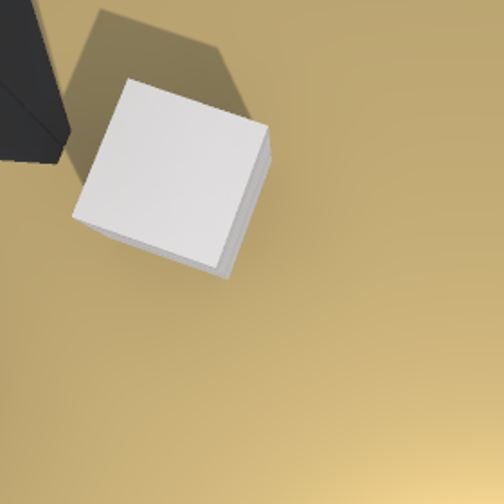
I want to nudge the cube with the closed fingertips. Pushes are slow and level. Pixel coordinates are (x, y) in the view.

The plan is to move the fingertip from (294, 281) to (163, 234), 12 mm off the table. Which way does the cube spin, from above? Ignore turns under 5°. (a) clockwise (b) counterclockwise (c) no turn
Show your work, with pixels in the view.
In the view, it goes mostly left.
The center of mass is at (181, 186). Projected to the push's height, it's at (184, 190).
The push's line passes below the center of mass.
Pushing left, below the center of mass, turns it clockwise.
Answer: a
